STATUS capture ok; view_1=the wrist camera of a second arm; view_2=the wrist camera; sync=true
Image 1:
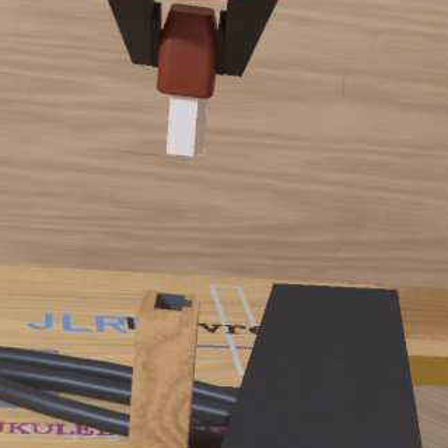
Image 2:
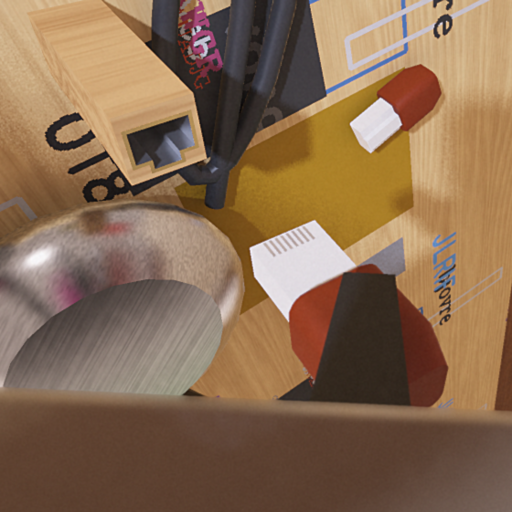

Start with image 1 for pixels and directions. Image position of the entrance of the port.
(169, 301)
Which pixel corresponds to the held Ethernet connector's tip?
(181, 149)
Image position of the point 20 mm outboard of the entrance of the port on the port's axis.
(175, 227)
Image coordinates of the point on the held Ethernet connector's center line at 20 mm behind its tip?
(187, 69)
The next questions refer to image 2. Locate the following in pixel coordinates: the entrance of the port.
(162, 140)
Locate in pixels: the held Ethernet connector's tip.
(283, 247)
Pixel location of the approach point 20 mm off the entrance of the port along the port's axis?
(208, 194)
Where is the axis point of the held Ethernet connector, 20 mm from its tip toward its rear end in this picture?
(351, 329)
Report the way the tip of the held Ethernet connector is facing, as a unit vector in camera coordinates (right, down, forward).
[-0.58, -0.61, 0.54]
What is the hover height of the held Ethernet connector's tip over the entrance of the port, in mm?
39.0 mm
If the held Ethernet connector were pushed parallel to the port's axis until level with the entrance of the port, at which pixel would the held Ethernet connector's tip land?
(181, 133)
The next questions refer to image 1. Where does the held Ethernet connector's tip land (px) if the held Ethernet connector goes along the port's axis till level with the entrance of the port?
(170, 296)
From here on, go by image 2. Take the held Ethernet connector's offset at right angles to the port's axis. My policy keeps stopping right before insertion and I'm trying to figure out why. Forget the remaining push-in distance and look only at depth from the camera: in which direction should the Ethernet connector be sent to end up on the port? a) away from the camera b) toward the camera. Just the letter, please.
b
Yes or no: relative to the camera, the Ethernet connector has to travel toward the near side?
Yes
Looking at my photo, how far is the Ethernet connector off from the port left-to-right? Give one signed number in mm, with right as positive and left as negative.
+3.8 mm
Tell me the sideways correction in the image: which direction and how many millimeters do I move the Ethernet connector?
Left, 3.8 mm
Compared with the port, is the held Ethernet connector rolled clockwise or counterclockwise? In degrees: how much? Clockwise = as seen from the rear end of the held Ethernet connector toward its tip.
0°
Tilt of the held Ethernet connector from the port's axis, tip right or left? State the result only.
Right
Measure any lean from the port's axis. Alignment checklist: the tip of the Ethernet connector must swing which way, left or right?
left
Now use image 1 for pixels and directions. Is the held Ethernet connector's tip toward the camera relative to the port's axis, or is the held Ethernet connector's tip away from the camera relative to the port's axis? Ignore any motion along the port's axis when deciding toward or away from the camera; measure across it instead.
Away
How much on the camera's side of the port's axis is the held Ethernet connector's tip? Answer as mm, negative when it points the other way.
-4.1
